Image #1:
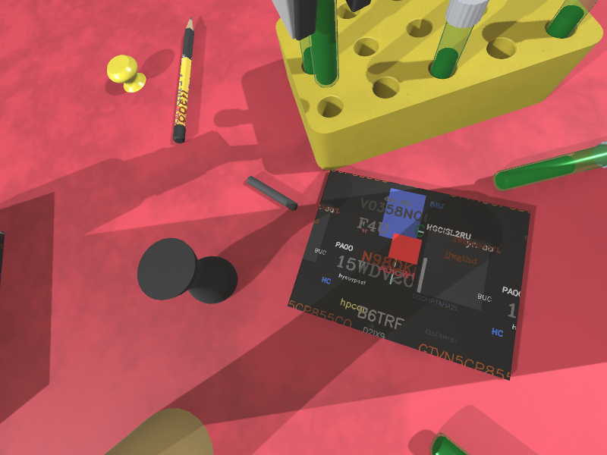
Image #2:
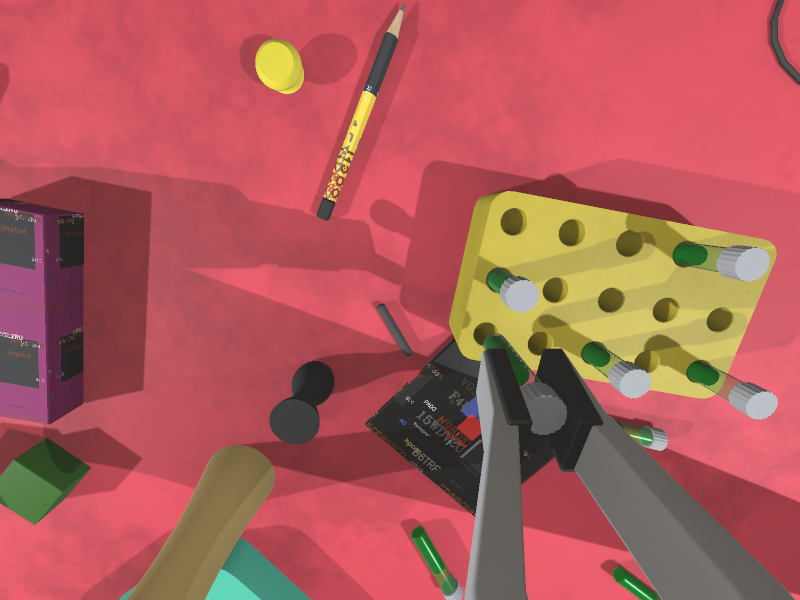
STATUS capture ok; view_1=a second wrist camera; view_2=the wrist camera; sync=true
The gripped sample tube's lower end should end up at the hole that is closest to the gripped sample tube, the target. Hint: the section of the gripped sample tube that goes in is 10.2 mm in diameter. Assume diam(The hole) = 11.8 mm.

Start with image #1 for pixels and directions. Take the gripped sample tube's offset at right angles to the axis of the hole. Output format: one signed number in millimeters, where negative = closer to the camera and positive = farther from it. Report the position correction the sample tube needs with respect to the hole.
-1.0
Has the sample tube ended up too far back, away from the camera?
Yes
